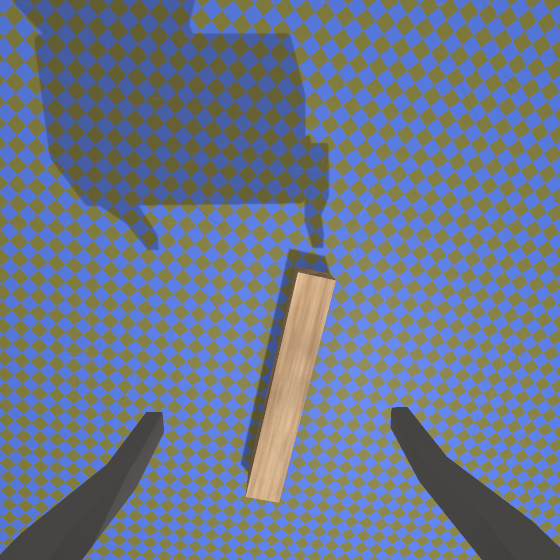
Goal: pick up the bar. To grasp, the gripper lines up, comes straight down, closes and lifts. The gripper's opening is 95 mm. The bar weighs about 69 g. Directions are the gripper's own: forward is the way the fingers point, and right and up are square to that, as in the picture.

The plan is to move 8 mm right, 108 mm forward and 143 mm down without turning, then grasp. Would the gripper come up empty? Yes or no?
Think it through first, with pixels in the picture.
Open fingertips: (229, 502) and (347, 499)
Their height above the table: 13 mm
Way in: clear.
Between the pads: nothing. They close 6 mm to the side of it.
Answer: Yes
